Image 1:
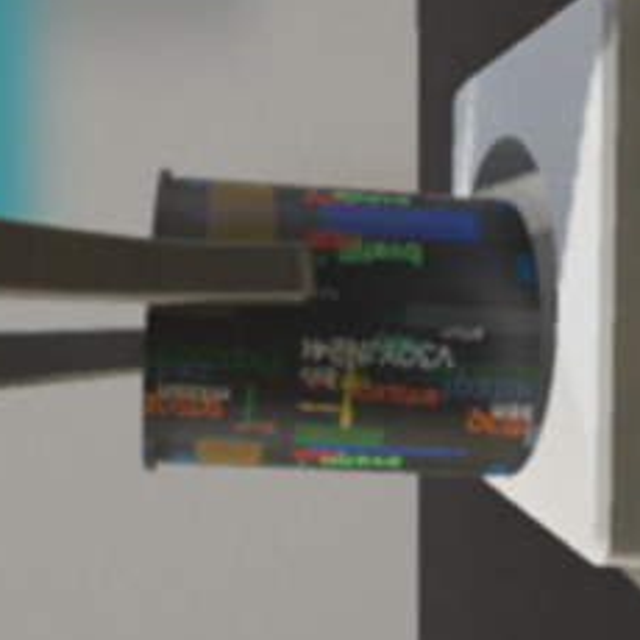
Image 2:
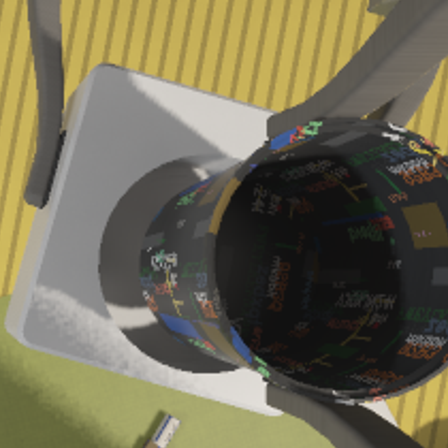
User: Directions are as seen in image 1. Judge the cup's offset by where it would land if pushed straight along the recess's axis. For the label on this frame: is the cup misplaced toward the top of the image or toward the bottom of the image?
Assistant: Bottom

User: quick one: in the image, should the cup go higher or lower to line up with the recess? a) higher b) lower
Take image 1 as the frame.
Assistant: a

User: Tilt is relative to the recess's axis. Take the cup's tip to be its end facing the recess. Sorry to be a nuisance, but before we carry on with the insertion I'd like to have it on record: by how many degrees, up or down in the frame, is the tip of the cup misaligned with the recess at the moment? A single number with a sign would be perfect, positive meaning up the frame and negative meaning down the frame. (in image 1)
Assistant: -2°
